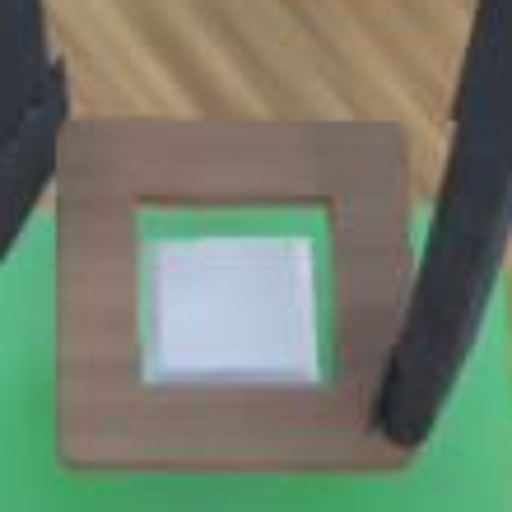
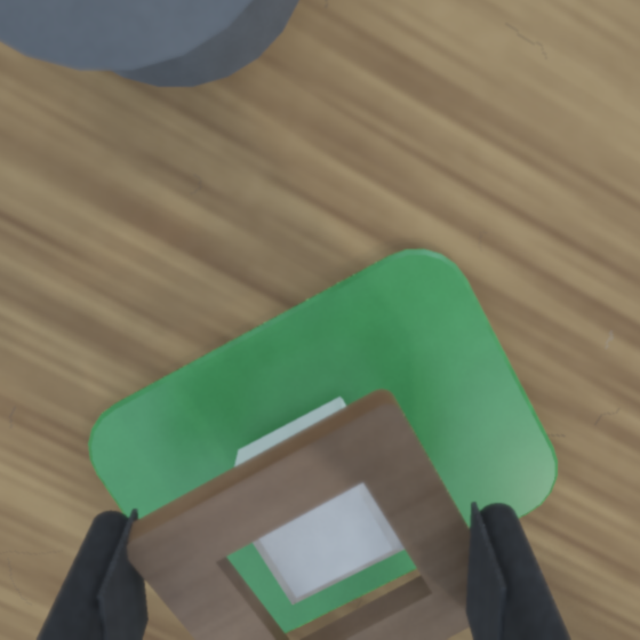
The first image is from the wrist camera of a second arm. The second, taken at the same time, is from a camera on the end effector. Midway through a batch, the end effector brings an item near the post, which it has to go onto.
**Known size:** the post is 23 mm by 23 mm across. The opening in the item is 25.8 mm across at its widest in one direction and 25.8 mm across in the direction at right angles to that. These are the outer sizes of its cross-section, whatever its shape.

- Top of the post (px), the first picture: (230, 305)
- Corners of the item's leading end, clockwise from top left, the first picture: (55, 130), (400, 135), (414, 472), (56, 470)
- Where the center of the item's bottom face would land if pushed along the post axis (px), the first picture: (230, 318)
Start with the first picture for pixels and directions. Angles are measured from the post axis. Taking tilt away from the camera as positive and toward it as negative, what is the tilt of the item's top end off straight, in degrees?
-10.4°
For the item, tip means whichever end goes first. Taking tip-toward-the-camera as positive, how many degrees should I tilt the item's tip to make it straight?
10.4 degrees
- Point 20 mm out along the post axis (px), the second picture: (318, 599)
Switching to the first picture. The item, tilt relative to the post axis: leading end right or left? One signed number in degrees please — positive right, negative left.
-4.5
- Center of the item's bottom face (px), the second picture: (323, 557)
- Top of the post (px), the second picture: (317, 530)
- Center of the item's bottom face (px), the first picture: (232, 299)
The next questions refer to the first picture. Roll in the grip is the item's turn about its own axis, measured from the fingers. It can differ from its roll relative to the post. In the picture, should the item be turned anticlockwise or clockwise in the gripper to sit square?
clockwise
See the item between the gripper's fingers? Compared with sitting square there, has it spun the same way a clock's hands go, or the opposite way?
It has spun the opposite way to a clock's hands, by 27.2°.
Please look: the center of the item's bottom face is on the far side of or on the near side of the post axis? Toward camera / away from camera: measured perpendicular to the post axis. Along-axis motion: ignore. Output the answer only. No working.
Near side
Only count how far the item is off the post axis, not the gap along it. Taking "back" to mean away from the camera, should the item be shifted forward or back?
back
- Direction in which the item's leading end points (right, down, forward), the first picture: [-0.07, 0.22, 0.97]
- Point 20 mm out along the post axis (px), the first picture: (239, 229)
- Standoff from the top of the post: 6 mm
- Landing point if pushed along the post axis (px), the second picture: (323, 540)
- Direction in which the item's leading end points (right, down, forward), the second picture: [-0.16, -0.37, 0.92]
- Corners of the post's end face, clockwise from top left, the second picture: (241, 511), (340, 460), (392, 549), (296, 597)
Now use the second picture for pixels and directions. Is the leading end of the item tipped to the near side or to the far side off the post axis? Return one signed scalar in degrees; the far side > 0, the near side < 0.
-8.2
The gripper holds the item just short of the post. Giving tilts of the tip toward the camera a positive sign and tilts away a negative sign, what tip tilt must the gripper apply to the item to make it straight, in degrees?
-8.2°
